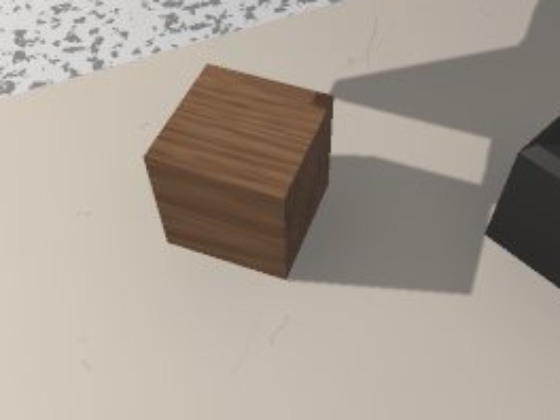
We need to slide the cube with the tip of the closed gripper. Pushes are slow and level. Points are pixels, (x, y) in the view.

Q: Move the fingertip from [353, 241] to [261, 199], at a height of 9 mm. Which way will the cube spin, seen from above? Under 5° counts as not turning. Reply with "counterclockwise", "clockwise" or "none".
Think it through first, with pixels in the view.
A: In the view, it goes mostly left.
The center of mass is at [246, 172]. Projected to the push's height, it's at [248, 195].
The push's line passes through the center of mass.
Pushing left, through the center of mass, slides it with almost no turn.
Answer: none
